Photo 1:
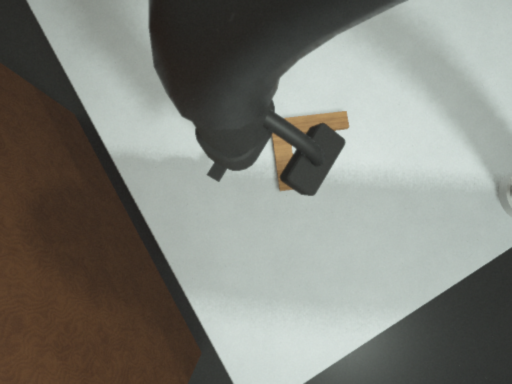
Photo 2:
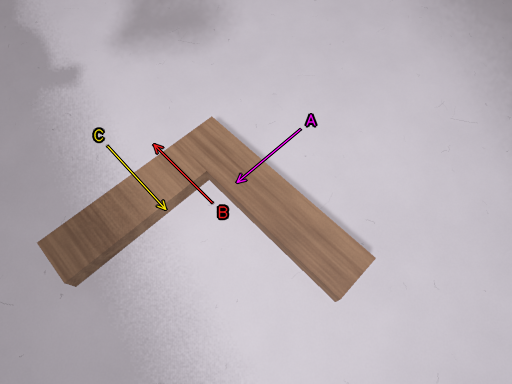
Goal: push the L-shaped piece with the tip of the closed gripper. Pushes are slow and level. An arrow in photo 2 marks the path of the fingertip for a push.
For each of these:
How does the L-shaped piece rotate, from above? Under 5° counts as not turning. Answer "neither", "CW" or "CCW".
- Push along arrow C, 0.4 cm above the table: CCW
